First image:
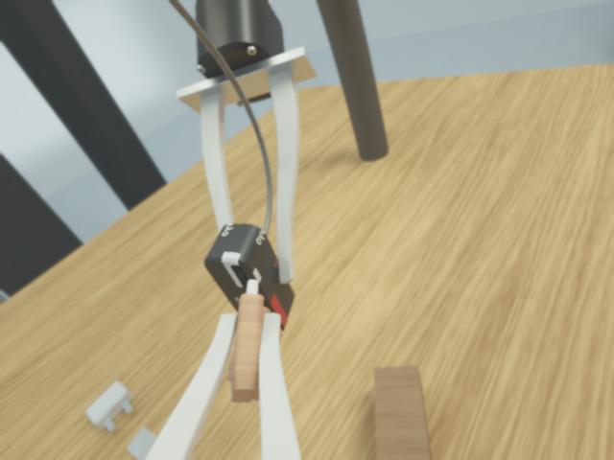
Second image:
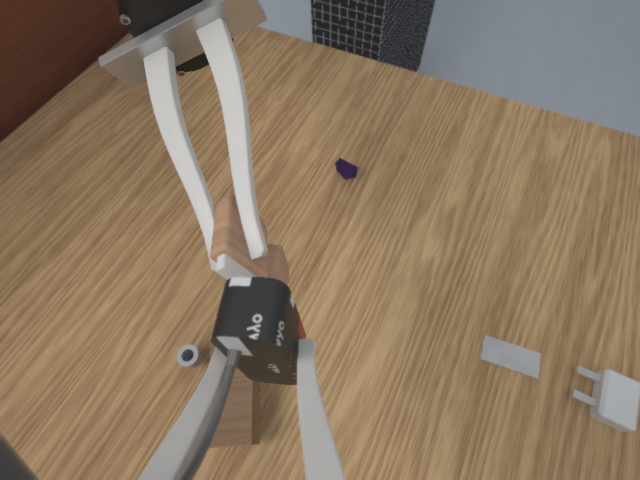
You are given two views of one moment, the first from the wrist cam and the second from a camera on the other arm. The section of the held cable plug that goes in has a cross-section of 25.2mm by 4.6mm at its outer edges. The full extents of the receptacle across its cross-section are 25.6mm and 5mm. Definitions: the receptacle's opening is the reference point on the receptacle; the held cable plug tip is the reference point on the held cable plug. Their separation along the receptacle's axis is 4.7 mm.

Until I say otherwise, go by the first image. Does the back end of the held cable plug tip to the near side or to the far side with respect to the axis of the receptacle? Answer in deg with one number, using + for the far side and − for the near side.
+1
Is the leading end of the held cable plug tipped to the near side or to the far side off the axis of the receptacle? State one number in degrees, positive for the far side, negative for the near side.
-1
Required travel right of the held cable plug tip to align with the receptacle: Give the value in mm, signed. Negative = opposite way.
-5
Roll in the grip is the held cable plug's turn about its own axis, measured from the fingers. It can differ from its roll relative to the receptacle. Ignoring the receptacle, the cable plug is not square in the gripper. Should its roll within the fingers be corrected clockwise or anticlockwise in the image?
Anticlockwise
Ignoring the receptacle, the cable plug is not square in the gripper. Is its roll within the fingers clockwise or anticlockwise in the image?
Clockwise
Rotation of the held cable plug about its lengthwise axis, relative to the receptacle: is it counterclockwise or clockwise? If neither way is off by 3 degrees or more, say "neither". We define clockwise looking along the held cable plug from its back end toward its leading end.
clockwise
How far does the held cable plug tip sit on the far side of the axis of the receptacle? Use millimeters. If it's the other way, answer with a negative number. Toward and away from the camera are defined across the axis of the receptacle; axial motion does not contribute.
-2
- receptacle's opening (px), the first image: (244, 281)
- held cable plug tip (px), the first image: (251, 291)
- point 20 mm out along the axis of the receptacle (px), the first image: (229, 317)
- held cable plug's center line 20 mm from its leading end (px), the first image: (248, 332)
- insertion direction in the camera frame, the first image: [0.25, -0.72, 0.65]
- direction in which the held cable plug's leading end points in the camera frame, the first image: [-0.01, -0.81, 0.59]
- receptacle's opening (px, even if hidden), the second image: (247, 293)
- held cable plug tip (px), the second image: (239, 283)
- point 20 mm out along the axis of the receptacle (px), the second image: (257, 251)
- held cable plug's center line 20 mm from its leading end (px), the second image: (241, 249)
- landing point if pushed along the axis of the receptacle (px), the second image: (237, 293)
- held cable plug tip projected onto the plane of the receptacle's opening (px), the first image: (254, 283)
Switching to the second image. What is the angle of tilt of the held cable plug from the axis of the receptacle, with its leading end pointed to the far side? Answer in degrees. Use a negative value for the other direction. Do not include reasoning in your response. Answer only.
-14
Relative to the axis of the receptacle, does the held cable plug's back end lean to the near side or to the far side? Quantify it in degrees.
14 degrees to the far side
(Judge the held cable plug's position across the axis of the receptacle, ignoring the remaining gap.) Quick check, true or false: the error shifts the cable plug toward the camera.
False
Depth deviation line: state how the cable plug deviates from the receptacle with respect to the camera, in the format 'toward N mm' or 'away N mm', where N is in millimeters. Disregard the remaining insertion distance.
away 3 mm
